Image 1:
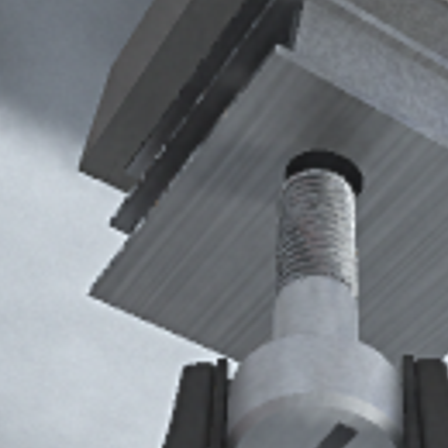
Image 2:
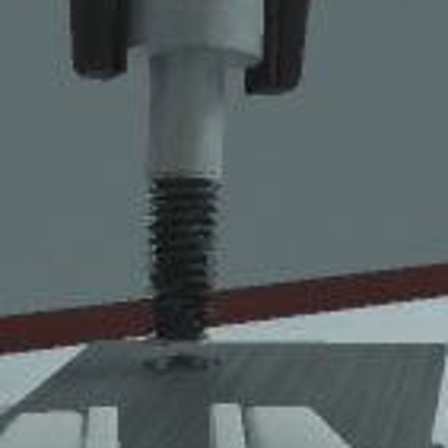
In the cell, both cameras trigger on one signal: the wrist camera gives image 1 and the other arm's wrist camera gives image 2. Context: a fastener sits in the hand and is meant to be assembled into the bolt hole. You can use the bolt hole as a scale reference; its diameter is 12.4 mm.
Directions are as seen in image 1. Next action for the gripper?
Swing the fastener's tail end 6 deg to the left and 11 deg further from the camera, pivoting on its tip. Shift the fastener 0.6 mm to the right and 1.4 mm nearer to the camera. Then guide it straight in.
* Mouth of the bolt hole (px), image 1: (324, 179)
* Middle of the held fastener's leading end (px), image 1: (316, 199)
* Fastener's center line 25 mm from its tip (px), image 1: (316, 304)
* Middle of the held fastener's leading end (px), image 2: (179, 345)
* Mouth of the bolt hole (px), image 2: (181, 363)
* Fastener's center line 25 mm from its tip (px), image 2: (183, 183)
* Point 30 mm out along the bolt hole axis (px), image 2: (176, 169)
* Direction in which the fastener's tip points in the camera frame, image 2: [-0.03, 0.99, 0.10]
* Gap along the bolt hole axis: 3.1 mm
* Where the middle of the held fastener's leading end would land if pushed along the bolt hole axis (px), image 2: (179, 365)
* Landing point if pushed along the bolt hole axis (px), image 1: (319, 184)

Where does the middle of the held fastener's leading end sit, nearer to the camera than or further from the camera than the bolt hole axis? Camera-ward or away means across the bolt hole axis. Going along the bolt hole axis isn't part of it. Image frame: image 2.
Nearer
